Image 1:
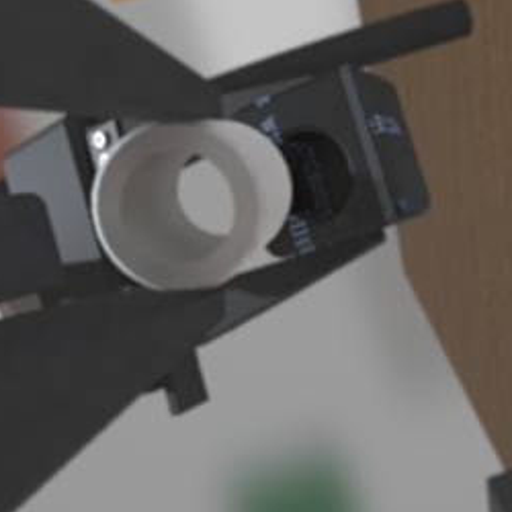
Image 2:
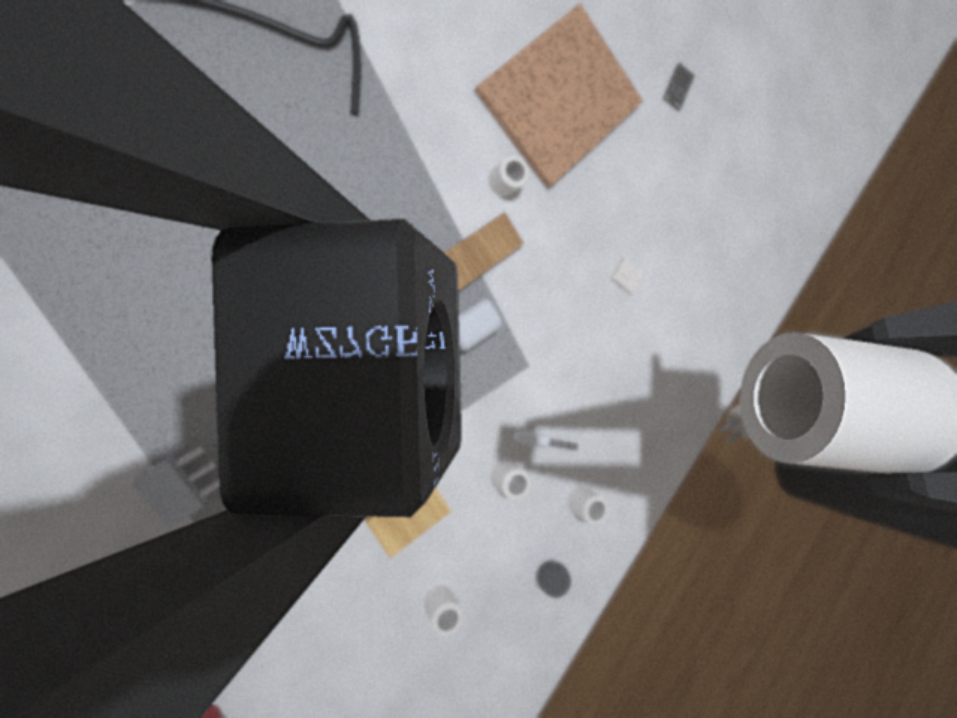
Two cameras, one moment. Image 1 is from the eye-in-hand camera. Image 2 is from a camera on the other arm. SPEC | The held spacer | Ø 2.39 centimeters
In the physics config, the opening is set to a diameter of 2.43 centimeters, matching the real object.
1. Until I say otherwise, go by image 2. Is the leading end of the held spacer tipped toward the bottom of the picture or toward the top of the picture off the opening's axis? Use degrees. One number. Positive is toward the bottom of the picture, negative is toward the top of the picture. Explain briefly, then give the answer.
Leading end at (785, 396)
20 mm back along its center line: (877, 408)
If it were straight, that would be at (905, 395)
The difference has a component of 13.4 px toward the bottom of the picture
At about 5.47 px/mm, that's 13.4 / 5.47 = 2.4 mm
Its rear end leans asin(2.4 / 20) = 7° that way, so its leading end points toward the top of the picture
=> -7
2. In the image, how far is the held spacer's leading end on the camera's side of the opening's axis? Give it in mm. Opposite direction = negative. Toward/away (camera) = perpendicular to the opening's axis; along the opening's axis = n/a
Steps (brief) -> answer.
Image 2: leading end at (785, 396), opening at (441, 376)
Image 1: leading end at (222, 190), opening at (306, 175)
Let g be the gap along the axis, d the offset away from image 2's camera, and s the offset downward in image 2
s ≈ 4.2 mm
In image 2 it looks 63.2 mm out along the axis: 0.98 g + 0.19 d = 63.2
In image 1 it looks 14.6 mm out along the axis: 0.42 g - 0.9 d - 0.16 s = 14.6
Solving: g = 62.2 mm, d = 12.0 mm
=> -12.0
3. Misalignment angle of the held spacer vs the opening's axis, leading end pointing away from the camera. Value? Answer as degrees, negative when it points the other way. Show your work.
If it were straight, the held spacer would be seen about 116° from end-on
It's seen about 132° from end-on
Its rear end leans 132 - 116 = 16° further from the camera, so its leading end points nearer to the camera
=> -16
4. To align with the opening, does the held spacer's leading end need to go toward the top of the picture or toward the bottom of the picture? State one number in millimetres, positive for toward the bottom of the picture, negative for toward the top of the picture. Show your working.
Leading end at (785, 396), opening at (441, 376)
Gap along the axis ≈ 62.1 mm
Pushed straight in, it lands at (453, 398)
Its miss has a component of 22.3 px toward the bottom of the picture
Scale that way ≈ 5.32 px/mm
Offset = 22.3 / 5.32 = 4.2 mm
=> -4.2
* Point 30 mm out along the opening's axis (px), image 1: (251, 177)
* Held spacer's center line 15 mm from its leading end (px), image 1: (197, 199)
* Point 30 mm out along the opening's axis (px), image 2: (616, 374)
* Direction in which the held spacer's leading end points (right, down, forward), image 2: [-0.98, -0.13, -0.15]
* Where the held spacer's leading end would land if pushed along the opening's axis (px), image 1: (349, 182)
